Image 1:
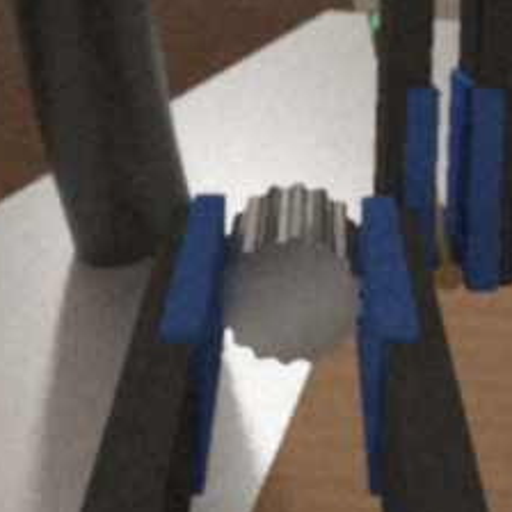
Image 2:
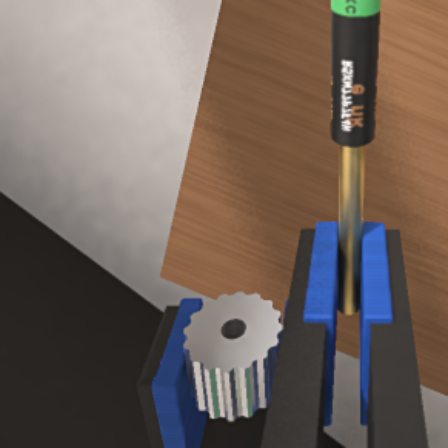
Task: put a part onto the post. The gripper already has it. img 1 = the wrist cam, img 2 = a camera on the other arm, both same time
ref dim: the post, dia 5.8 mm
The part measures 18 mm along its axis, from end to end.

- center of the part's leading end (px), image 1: [293, 241]
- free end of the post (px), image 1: [447, 277]
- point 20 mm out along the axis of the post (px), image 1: [467, 350]
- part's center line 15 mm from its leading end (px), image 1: [290, 292]
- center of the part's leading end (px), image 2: [233, 328]
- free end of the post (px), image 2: [348, 306]
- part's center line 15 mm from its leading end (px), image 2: [237, 369]
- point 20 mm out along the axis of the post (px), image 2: [347, 357]
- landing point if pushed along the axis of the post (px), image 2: [233, 328]
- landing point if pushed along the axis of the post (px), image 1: [293, 241]

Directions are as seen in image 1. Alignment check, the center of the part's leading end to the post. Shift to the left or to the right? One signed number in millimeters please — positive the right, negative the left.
+26.9

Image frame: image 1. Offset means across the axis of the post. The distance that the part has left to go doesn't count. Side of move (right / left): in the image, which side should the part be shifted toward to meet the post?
Right

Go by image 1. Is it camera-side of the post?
Yes.

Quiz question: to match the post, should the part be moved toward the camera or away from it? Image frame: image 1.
Away from it
